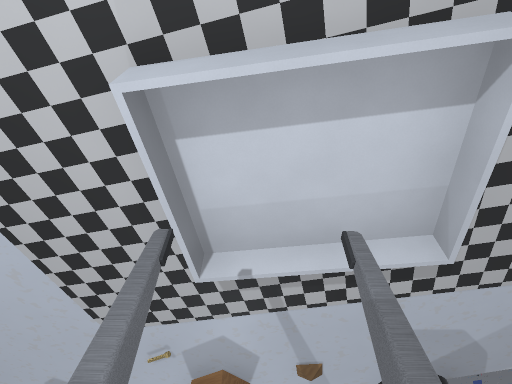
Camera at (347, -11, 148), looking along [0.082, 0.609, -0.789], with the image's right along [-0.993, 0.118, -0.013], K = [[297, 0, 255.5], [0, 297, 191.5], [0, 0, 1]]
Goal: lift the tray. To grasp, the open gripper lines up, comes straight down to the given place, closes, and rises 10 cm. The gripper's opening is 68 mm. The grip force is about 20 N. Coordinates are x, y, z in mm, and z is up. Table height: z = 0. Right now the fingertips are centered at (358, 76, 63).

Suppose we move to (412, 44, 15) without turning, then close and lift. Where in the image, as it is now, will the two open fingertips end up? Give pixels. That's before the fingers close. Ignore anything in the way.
(70, 123) and (210, 124)

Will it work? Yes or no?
Yes

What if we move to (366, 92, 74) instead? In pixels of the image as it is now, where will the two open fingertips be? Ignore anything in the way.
(159, 279) and (323, 281)

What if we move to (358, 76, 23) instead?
(191, 175) and (324, 177)

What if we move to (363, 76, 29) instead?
(179, 182) and (315, 184)

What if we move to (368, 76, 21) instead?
(173, 174) and (303, 176)

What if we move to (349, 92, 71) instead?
(201, 271) and (364, 273)

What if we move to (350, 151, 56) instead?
(226, 312) and (344, 314)

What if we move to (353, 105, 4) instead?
(216, 195) and (325, 196)
